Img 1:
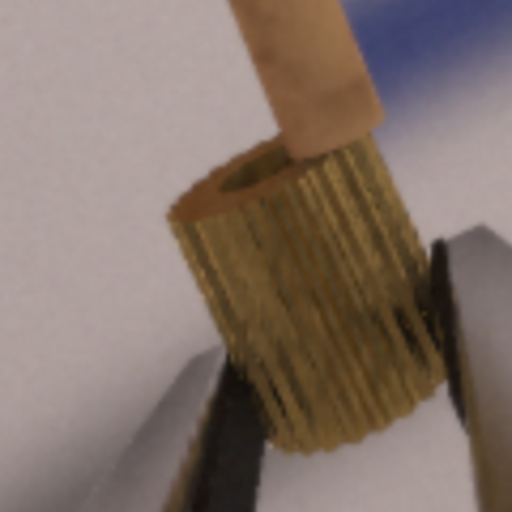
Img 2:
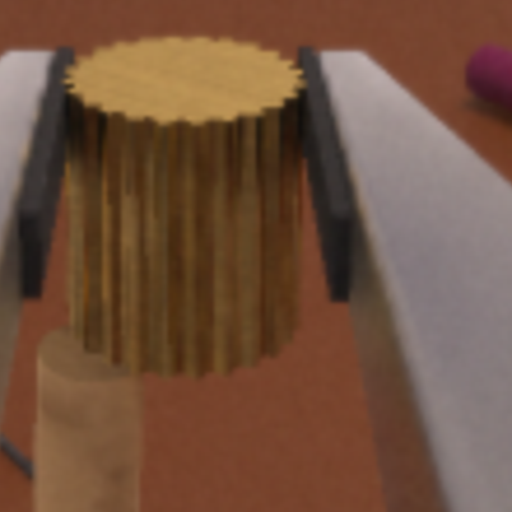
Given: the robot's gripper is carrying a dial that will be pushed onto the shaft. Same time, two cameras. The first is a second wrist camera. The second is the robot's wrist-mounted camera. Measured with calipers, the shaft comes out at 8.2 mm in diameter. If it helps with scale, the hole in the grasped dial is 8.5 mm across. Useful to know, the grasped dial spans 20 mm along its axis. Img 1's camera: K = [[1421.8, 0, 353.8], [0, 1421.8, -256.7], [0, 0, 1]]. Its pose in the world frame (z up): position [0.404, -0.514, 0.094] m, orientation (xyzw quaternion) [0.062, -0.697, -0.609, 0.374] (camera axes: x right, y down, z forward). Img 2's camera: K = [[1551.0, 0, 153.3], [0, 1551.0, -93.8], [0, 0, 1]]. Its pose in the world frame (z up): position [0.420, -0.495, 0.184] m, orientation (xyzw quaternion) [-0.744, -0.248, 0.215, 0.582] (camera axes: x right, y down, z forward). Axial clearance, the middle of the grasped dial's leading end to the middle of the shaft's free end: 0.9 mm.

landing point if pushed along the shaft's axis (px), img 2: x=183, y=326
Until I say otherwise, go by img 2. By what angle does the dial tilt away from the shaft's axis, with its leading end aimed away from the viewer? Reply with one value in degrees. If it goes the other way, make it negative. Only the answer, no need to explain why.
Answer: -2
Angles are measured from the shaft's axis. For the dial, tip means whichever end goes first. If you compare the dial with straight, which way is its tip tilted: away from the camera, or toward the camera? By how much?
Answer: Toward the camera, 2 degrees
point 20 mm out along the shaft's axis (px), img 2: x=100, y=108
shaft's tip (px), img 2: x=92, y=350
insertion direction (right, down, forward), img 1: [-0.38, -0.93, 0.03]
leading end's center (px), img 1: x=265, y=165
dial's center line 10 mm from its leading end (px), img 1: x=316, y=275
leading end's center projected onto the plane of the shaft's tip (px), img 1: x=261, y=155
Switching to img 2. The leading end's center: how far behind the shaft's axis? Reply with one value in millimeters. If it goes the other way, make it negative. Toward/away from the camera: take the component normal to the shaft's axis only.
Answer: 4.0
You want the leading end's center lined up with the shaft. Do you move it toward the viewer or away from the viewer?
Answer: toward
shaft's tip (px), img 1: x=337, y=135
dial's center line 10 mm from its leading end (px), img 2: x=184, y=199
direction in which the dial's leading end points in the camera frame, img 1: [-0.42, -0.91, 0.00]
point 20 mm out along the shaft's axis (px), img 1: x=433, y=372
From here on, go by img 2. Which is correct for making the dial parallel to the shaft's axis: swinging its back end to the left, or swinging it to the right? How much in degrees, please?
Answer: 3° right
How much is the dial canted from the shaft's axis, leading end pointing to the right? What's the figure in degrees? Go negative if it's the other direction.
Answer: 3
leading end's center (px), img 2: x=184, y=316
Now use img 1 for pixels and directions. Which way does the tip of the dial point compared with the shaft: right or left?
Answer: Left
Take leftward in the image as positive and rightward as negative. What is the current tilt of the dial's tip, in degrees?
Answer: 3°
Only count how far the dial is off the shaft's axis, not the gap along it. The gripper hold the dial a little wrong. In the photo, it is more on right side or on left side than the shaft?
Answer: Left side
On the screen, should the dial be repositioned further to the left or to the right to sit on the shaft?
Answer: It should be repositioned further to the right.
